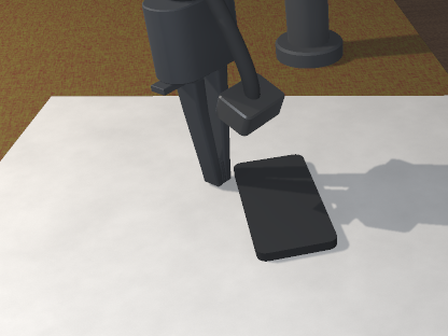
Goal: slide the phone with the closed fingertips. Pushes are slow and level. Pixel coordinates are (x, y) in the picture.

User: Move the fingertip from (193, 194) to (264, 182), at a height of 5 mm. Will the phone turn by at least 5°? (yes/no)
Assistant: yes
